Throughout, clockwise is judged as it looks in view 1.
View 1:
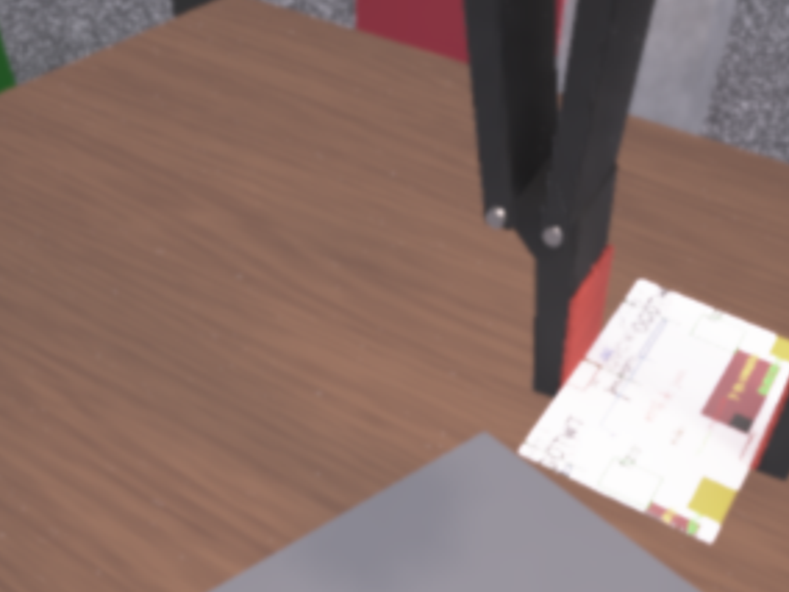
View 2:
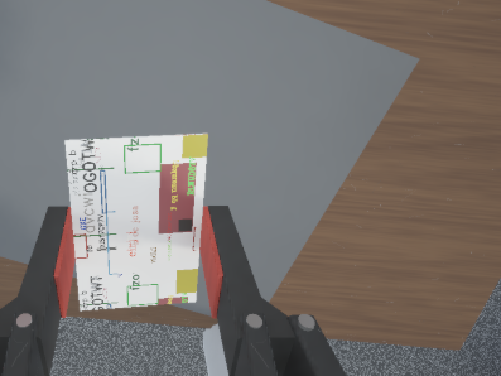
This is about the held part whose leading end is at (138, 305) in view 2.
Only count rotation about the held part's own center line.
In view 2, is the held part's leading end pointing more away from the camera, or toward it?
Away

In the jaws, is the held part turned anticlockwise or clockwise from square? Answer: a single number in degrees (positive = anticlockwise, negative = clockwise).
-5.7
